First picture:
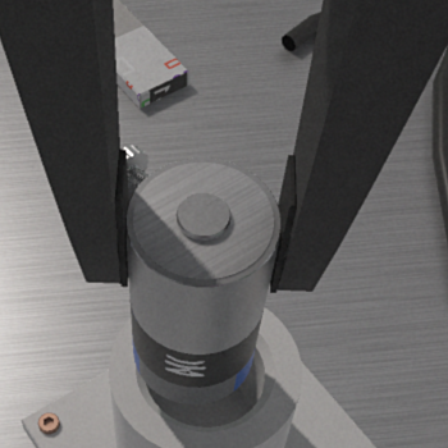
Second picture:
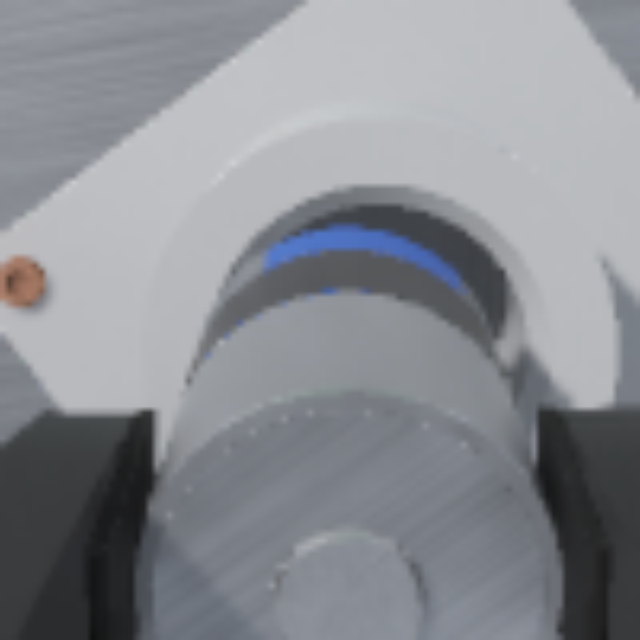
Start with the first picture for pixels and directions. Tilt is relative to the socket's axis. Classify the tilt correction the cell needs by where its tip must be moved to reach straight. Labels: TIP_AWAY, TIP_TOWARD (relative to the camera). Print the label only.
TIP_TOWARD
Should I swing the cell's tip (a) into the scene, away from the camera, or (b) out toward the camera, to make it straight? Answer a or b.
b
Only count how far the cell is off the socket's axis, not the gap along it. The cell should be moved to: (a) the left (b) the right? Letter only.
b
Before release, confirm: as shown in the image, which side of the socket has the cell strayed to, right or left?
Left
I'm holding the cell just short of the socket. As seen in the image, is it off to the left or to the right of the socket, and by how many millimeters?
To the left, 3.0 mm
